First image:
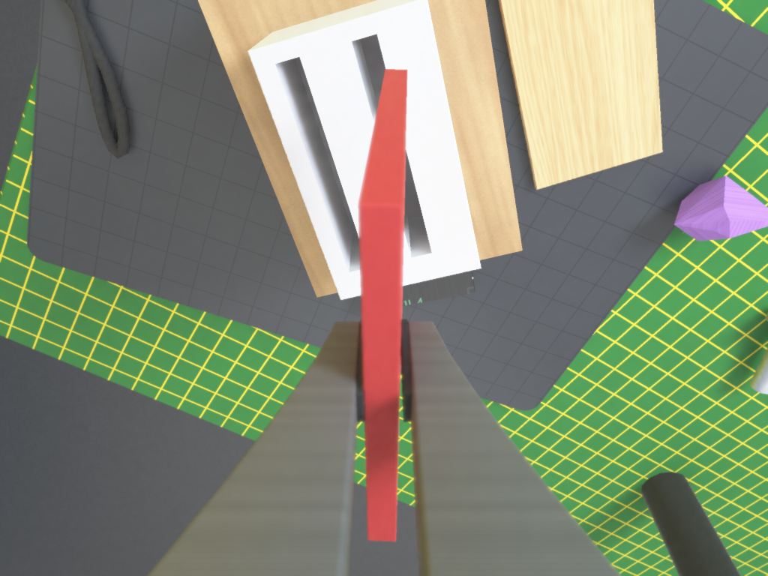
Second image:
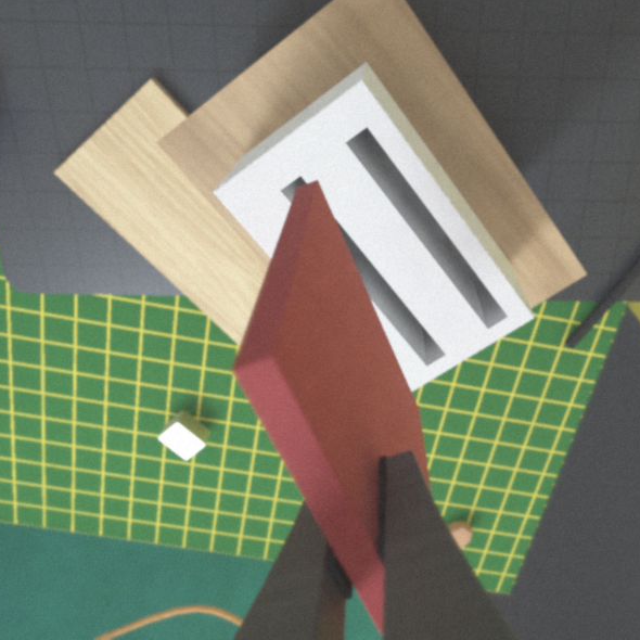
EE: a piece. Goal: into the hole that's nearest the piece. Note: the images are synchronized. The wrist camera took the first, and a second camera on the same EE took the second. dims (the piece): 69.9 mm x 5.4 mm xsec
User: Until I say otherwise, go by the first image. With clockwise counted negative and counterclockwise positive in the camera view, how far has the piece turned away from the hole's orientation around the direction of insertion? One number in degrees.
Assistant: -15°
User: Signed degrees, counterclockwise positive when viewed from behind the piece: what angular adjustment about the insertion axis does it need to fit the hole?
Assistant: +15
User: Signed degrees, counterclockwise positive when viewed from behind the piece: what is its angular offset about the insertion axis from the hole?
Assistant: -15
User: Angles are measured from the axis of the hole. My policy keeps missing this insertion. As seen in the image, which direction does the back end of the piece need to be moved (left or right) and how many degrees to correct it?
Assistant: Right, 3 degrees
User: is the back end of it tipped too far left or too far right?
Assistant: left
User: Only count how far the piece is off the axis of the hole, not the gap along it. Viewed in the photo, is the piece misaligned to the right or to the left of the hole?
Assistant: Left
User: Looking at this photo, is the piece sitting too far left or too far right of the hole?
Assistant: It's sitting too far left.
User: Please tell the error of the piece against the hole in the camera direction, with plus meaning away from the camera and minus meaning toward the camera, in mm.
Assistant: +3.8 mm
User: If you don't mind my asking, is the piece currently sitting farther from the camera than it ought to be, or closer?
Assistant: farther
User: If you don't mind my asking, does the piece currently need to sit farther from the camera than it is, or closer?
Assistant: closer
